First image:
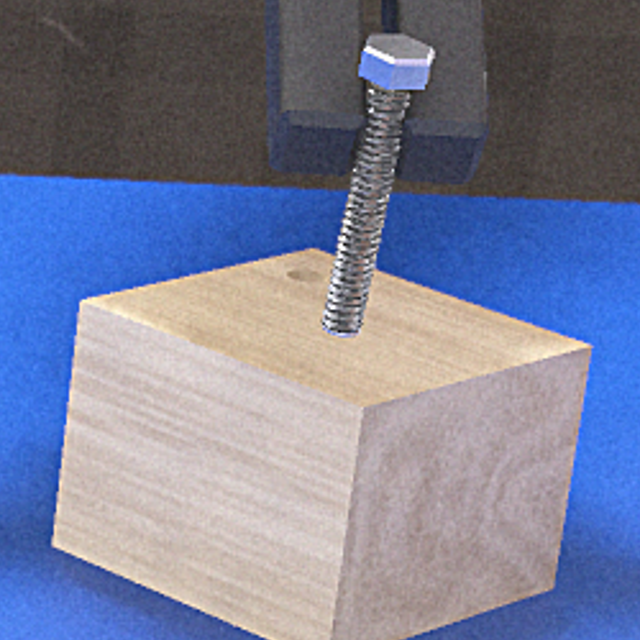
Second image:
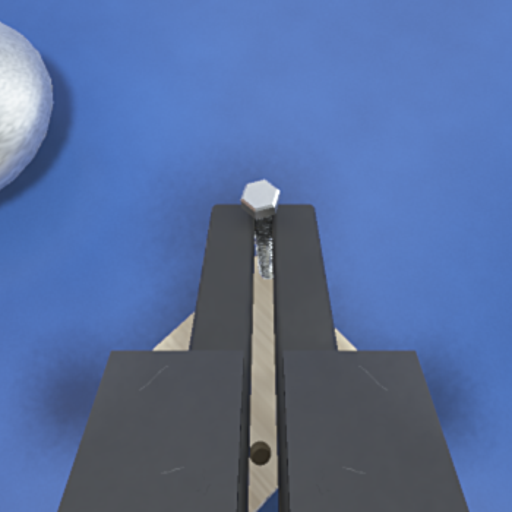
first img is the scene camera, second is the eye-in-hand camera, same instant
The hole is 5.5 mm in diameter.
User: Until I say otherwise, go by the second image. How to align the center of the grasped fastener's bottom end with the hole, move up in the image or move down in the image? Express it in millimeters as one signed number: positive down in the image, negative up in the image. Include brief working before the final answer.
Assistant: Leading end at (268, 271), hole at (260, 453)
Gap along the axis ≈ 7.0 mm
Pushed straight in, it lands at (268, 280)
Its miss has a component of 172.4 px up in the image
Scale that way ≈ 3.95 px/mm
Offset = 172.4 / 3.95 = 43.6 mm
Final answer: 43.6

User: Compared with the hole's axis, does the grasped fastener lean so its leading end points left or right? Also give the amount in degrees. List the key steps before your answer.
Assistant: Leading end at (268, 271)
30 mm back along its center line: (261, 210)
If it were straight, that would be at (266, 228)
The difference has a component of 5.0 px left
At about 4.39 px/mm, that's 5.0 / 4.39 = 1.1 mm
Its tail end leans asin(1.1 / 30) = 2° that way, so its leading end points right
Final answer: right, 2°

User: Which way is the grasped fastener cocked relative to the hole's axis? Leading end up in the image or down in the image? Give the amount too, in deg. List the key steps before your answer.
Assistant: Leading end at (268, 271)
30 mm back along its center line: (261, 210)
If it were straight, that would be at (266, 228)
The difference has a component of 19.0 px up in the image
At about 4.05 px/mm, that's 19.0 / 4.05 = 4.7 mm
Its tail end leans asin(4.7 / 30) = 9° that way, so its leading end points down in the image
Final answer: down, 9°

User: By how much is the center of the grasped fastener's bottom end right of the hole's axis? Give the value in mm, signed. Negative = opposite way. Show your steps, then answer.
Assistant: Leading end at (268, 271), hole at (260, 453)
Gap along the axis ≈ 7.0 mm
Pushed straight in, it lands at (268, 280)
Its miss has a component of 8.4 px right
Scale that way ≈ 3.84 px/mm
Offset = 8.4 / 3.84 = 2.2 mm
Final answer: 2.2

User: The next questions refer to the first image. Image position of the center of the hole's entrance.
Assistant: (307, 276)

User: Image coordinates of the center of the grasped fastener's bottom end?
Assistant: (340, 328)

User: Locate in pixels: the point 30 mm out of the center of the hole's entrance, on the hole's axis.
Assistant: (337, 51)

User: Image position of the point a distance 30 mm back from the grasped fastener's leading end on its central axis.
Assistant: (388, 99)

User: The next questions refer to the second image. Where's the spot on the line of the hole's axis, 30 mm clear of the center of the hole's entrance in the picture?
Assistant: (256, 442)

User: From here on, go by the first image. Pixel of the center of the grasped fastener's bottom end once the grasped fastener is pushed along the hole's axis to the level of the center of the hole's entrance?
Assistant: (332, 384)

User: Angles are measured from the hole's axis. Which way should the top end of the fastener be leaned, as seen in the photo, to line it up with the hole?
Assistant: Left

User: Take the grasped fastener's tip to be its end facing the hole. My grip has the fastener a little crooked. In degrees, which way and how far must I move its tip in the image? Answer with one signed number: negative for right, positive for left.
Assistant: -4°

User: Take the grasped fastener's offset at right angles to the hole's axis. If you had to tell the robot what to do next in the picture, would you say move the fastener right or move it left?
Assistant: I'd say move it left.

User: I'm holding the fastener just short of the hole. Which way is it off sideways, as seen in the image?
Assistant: Right.
